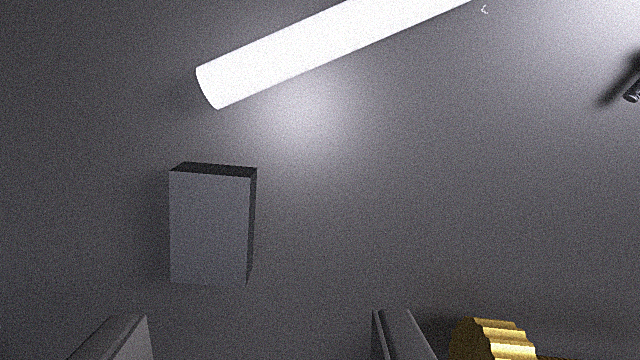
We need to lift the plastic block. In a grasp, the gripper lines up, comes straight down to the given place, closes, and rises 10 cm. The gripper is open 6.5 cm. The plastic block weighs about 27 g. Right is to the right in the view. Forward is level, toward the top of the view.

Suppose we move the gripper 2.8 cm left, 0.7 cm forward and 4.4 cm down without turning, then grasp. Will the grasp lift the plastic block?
No.

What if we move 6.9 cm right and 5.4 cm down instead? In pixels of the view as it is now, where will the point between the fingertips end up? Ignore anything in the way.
(433, 253)

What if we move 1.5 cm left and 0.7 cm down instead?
(217, 325)
